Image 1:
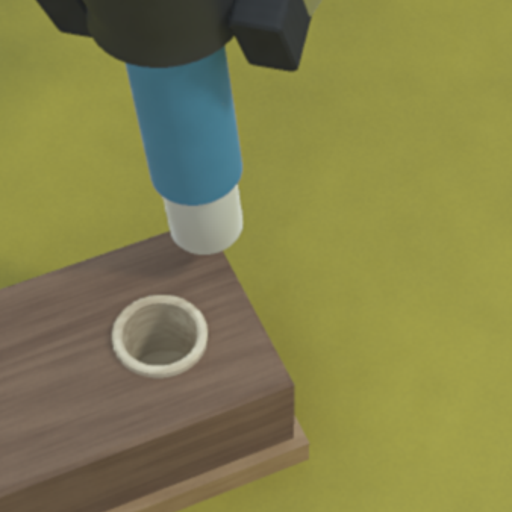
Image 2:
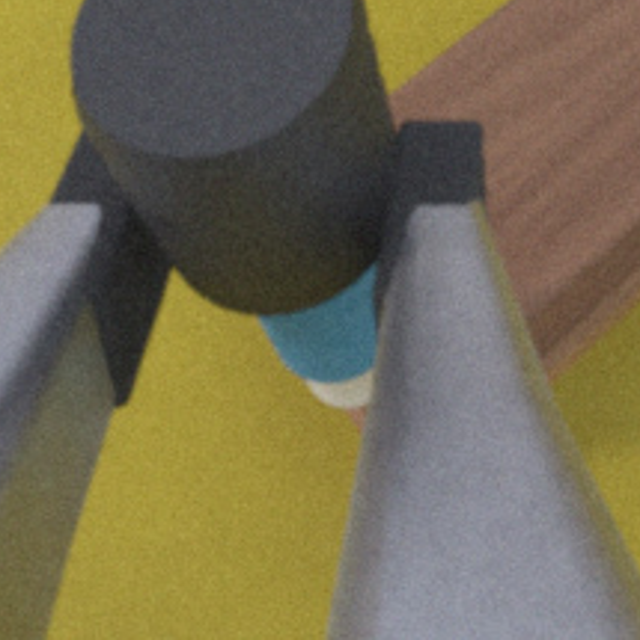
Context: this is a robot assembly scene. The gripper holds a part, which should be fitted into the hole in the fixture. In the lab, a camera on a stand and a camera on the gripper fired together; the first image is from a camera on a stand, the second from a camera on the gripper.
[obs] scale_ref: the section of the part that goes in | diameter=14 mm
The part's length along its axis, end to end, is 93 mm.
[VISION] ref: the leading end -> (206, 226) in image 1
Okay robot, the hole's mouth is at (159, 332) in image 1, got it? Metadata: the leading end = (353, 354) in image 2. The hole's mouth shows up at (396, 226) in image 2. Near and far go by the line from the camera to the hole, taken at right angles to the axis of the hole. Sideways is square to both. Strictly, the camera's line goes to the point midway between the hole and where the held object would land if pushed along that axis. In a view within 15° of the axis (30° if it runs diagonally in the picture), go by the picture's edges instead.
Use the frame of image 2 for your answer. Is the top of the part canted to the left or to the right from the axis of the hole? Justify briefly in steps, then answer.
Leading end at (353, 354)
50 mm back along its center line: (294, 215)
If it were straight, that would be at (261, 226)
The difference has a component of 33.5 px to the right
At about 9.64 px/mm, that's 33.5 / 9.64 = 3.5 mm
Its top leans asin(3.5 / 50) = 4° that way, so its leading end points to the left
Final answer: right
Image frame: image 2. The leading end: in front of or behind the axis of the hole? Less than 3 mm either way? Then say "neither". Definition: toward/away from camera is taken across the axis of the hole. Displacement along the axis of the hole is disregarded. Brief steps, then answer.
Image 2: leading end at (353, 354), hole at (396, 226)
Image 1: leading end at (206, 226), hole at (159, 332)
Let g be the gap along the axis, d the offset away from image 2's camera, and s the offset to the right in image 2
s ≈ -14.1 mm
In image 2 it looks -12.1 mm out along the axis: 0.39 g + 0.92 d + 0.08 s = -12.1
In image 1 it looks 19.0 mm out along the axis: 0.57 g - 0.81 d - 0.14 s = 19.0
Solving: g = 8.1 mm, d = -15.3 mm
Final answer: in front
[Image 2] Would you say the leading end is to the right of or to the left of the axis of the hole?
left
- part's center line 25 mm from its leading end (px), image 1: (191, 140)
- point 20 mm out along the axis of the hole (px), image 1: (152, 269)
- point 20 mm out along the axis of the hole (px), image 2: (371, 176)
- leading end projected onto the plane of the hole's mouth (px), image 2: (364, 370)
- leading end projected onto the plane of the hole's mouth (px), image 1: (208, 252)
